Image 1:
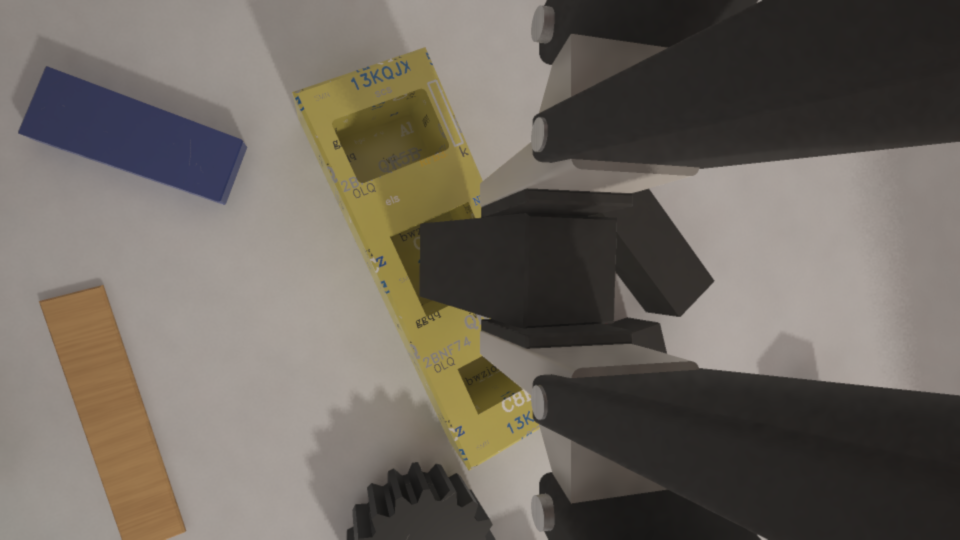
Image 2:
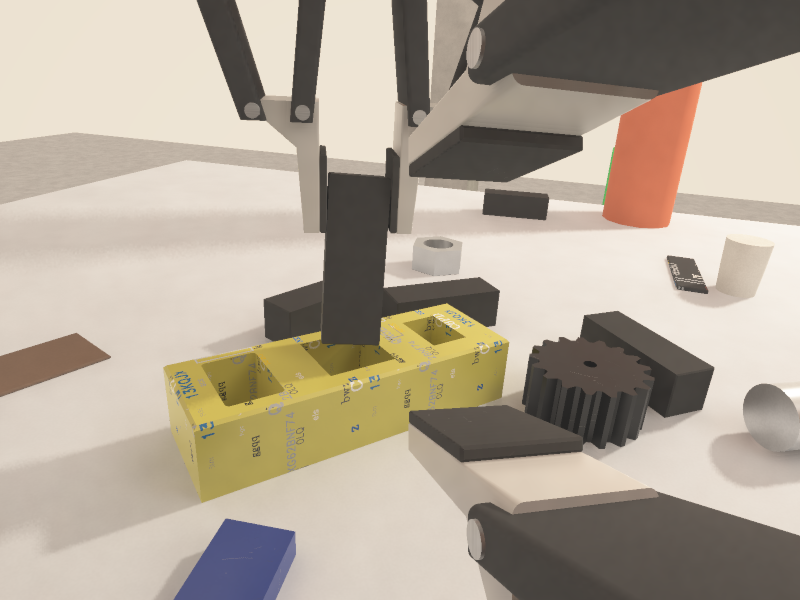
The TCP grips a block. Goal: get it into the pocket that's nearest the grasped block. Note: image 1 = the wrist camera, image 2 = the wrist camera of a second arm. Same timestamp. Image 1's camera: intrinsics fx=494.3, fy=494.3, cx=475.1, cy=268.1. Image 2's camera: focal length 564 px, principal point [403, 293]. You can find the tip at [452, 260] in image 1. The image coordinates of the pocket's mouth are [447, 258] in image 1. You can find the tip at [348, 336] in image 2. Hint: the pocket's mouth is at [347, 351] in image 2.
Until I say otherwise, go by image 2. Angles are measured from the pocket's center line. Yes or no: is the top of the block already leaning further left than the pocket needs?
no
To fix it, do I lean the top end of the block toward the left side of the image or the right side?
Left side
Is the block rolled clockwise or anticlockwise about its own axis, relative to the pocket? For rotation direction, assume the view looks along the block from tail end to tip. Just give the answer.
clockwise
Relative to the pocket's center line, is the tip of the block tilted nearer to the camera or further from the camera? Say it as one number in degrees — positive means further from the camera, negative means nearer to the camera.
-9
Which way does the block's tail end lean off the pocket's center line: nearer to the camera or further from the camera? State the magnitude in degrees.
9° further
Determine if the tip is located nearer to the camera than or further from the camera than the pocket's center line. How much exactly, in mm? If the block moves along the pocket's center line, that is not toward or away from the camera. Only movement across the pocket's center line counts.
0.1 mm further
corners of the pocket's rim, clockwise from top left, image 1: [389, 236], [468, 201], [502, 279], [426, 316]
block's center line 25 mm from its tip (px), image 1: [490, 263]
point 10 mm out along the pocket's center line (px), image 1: [455, 257]
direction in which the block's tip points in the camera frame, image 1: [-0.42, -0.05, 0.90]
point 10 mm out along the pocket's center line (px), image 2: [347, 327]
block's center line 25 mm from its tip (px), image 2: [352, 270]
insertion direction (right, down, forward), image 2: [-0.05, 0.92, 0.38]
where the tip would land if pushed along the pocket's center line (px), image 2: [348, 351]
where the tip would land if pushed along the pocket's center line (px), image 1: [447, 260]
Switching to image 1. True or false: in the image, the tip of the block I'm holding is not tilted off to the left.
False
